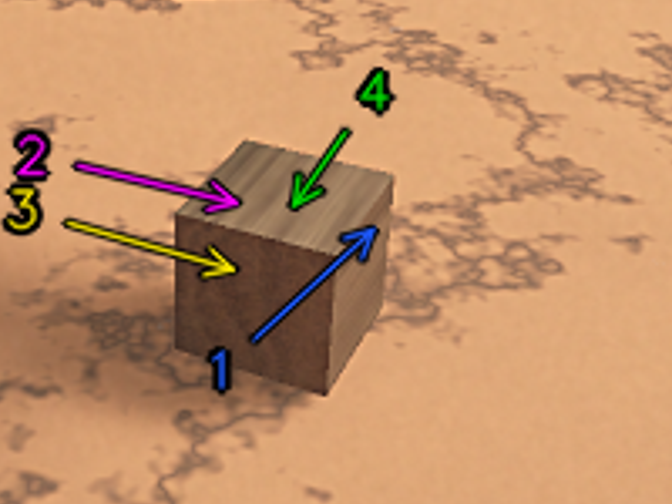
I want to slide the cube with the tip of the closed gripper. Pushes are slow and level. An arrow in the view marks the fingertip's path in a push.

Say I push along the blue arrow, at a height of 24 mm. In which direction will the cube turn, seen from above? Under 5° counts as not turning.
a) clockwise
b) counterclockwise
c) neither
b
